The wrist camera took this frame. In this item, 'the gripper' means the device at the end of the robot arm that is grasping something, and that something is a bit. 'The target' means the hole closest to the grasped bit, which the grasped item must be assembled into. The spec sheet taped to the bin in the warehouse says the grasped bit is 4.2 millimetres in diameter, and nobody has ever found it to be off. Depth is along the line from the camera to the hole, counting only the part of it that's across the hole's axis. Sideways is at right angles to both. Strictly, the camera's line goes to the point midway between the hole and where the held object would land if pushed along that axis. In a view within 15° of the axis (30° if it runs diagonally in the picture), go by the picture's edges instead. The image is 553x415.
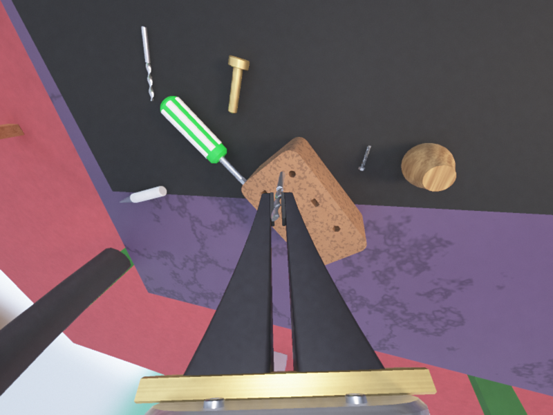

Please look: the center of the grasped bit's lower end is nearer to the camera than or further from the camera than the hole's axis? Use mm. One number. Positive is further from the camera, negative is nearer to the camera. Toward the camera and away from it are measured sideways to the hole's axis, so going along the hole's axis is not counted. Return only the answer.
-5.5
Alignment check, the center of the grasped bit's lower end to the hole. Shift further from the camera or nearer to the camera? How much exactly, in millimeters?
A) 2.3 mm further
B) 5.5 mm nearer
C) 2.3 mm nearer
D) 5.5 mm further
D
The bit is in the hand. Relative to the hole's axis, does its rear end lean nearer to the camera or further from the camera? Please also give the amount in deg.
nearer, 5°
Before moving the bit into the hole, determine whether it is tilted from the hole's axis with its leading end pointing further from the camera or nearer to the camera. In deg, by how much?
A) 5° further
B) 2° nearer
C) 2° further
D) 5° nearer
A
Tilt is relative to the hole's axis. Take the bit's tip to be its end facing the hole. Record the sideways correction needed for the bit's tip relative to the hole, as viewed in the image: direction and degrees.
Right, 8°
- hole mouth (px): (292, 174)
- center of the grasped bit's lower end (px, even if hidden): (282, 174)
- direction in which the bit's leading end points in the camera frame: [0.08, -0.50, 0.86]
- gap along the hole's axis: 19.7 mm
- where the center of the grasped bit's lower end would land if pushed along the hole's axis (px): (287, 164)
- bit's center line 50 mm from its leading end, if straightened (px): (260, 210)
